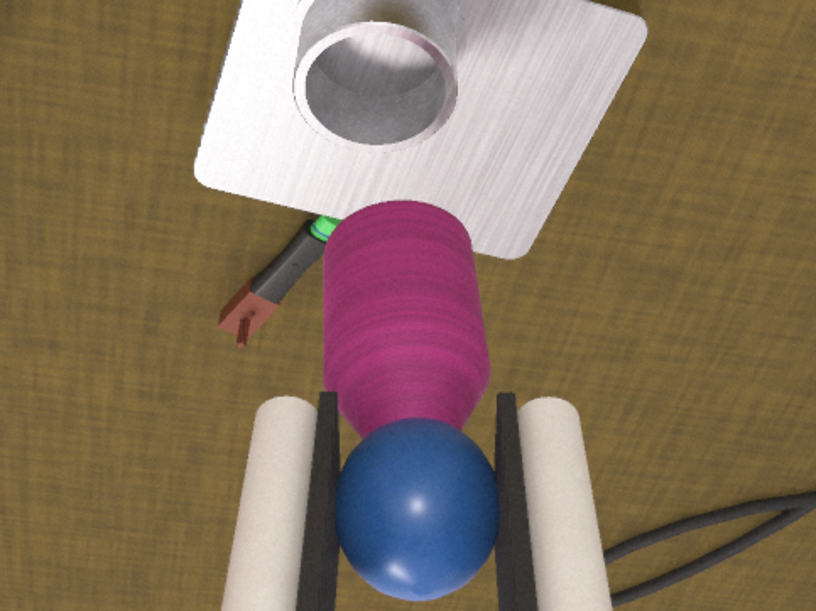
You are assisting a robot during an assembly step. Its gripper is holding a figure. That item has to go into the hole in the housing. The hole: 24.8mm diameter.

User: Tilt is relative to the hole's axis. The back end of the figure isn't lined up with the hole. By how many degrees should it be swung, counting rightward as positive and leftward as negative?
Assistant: -4°
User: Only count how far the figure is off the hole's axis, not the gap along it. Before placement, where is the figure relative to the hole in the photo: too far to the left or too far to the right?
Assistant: It's too far to the right.
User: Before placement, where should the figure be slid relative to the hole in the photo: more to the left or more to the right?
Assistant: It should be slid more to the left.
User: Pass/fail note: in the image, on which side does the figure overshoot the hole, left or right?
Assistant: Right
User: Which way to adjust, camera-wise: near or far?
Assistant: Near.
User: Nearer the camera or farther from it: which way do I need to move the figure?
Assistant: Nearer the camera.
